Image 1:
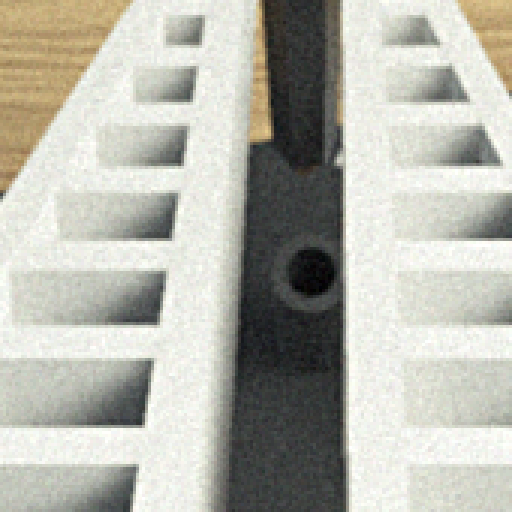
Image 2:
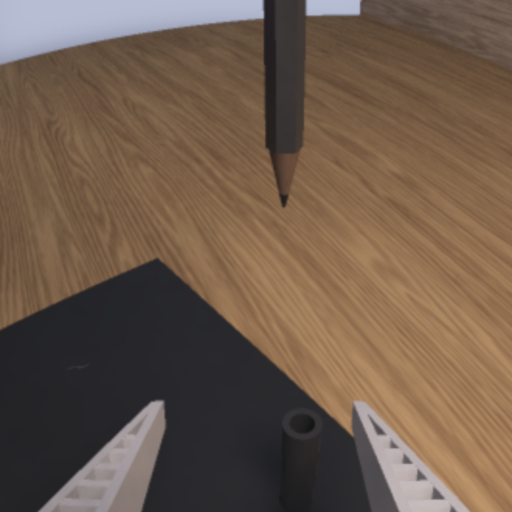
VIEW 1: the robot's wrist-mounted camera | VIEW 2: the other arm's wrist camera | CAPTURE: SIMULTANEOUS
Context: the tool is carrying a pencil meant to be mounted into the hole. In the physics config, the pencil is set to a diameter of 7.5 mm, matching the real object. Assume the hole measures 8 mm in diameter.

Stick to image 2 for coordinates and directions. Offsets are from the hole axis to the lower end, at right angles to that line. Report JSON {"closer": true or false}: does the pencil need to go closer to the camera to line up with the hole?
{"closer": false}
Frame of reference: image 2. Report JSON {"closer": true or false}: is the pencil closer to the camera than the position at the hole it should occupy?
{"closer": true}
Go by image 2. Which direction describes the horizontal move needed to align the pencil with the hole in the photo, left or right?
Right
